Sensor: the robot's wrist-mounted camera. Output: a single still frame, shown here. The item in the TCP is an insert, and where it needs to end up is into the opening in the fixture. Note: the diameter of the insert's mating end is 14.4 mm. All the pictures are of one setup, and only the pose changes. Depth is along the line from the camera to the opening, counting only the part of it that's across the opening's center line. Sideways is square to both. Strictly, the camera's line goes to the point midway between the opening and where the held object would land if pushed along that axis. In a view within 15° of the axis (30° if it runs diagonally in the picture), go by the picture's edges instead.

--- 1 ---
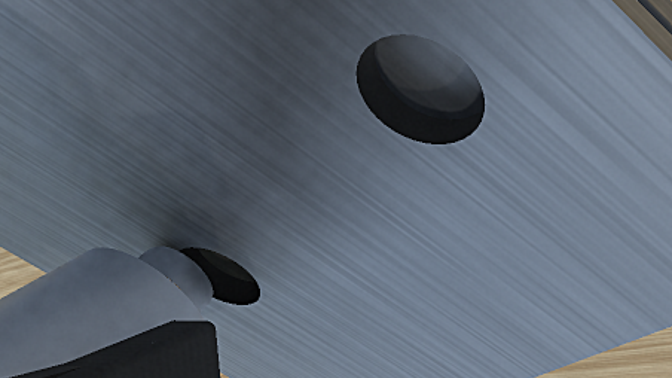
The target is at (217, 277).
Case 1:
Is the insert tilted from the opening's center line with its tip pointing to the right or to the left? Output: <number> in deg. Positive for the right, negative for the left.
9
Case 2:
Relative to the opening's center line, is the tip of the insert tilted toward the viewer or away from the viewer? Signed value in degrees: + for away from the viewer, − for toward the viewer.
1

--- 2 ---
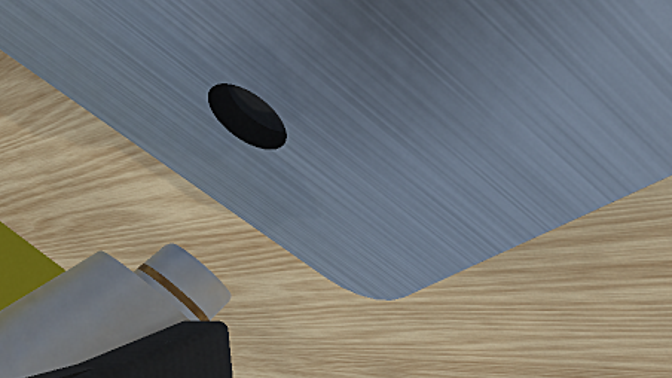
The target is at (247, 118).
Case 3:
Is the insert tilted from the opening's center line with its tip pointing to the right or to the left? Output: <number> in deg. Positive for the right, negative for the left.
8
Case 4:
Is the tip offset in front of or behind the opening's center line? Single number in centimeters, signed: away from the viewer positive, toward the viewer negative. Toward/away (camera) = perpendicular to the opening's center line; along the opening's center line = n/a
0.70
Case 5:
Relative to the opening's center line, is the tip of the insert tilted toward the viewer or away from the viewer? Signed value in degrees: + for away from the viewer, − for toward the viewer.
-12

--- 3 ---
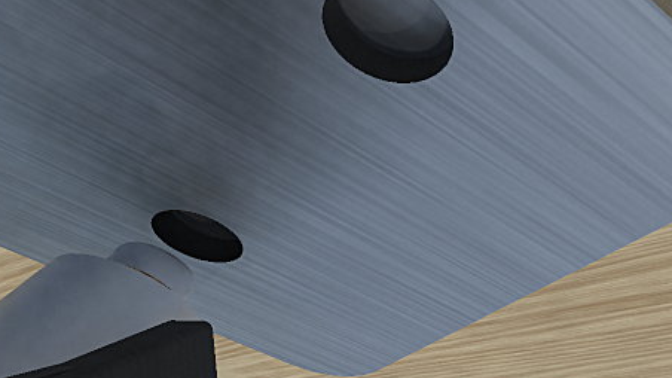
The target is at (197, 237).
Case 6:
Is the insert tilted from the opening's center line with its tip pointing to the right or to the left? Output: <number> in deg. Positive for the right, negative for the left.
6
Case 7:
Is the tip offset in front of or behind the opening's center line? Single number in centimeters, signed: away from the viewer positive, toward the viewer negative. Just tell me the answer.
0.42

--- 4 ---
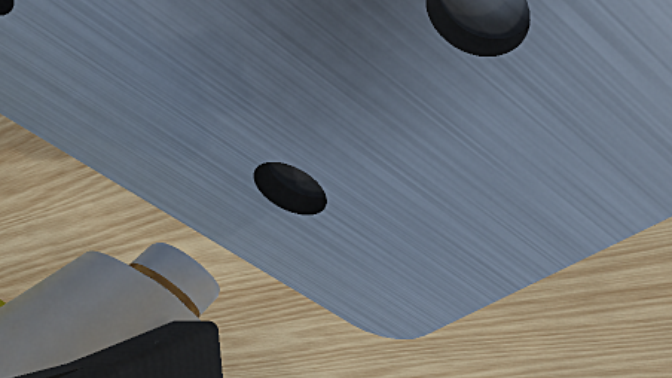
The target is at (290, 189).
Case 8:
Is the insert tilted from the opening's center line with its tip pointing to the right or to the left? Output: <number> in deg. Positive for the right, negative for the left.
8
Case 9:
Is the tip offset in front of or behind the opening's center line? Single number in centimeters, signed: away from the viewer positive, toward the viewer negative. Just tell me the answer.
-0.26
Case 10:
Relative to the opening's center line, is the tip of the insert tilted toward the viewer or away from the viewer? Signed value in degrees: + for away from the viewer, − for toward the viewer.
-8

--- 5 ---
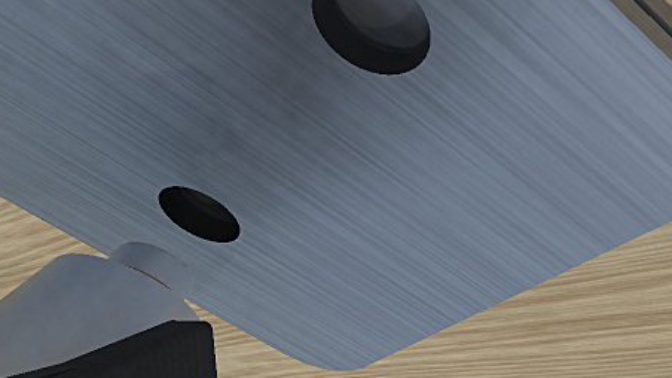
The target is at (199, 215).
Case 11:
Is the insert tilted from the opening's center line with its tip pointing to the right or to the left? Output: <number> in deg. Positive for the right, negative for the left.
0
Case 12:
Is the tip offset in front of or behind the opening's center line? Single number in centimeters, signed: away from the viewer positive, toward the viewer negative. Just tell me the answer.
0.00
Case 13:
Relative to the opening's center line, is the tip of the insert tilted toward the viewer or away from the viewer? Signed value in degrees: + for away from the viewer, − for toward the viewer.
0

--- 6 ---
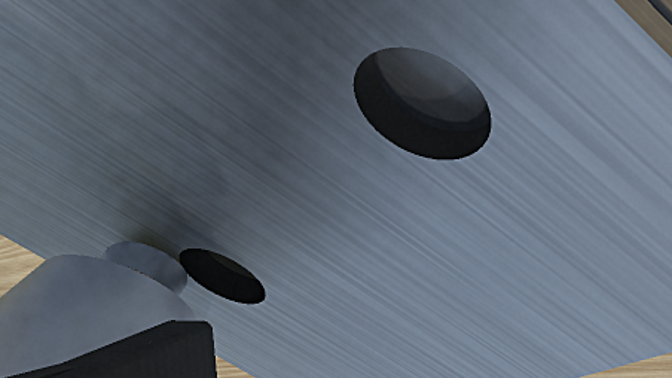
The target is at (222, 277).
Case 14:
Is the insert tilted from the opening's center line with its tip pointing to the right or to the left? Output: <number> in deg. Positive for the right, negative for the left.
-4
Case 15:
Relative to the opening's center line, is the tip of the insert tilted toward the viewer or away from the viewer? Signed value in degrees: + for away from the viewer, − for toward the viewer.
4

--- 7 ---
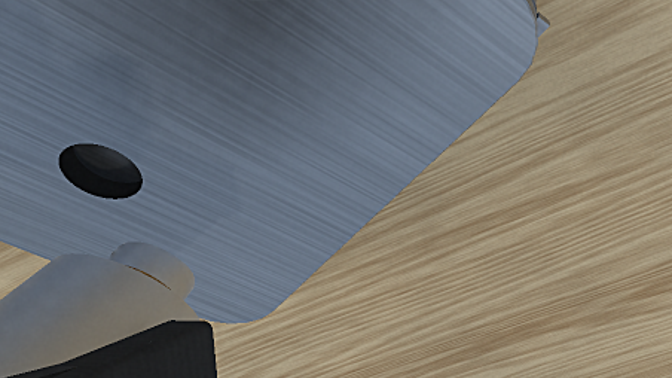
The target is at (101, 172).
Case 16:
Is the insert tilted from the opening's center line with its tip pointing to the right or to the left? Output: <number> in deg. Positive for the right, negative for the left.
8
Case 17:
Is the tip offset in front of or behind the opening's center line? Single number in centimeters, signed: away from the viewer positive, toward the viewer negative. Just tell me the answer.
-1.91
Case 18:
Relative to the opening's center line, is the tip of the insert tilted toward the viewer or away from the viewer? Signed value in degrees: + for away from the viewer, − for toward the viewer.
-11

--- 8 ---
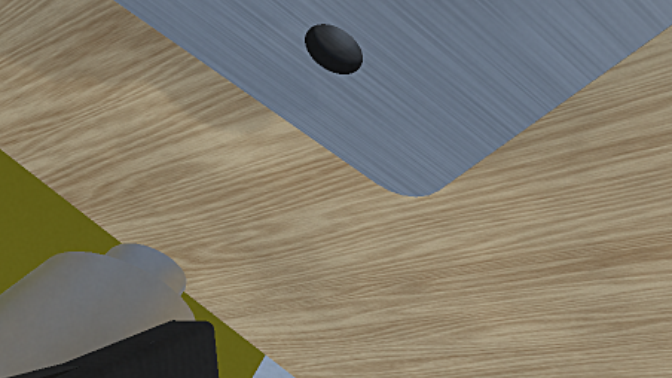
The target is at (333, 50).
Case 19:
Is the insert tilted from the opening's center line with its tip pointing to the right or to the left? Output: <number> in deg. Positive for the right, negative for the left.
0
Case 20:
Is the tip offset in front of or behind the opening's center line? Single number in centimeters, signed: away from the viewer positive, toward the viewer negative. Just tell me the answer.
0.08
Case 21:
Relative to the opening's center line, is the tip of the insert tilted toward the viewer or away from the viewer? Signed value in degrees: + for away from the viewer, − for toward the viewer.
6
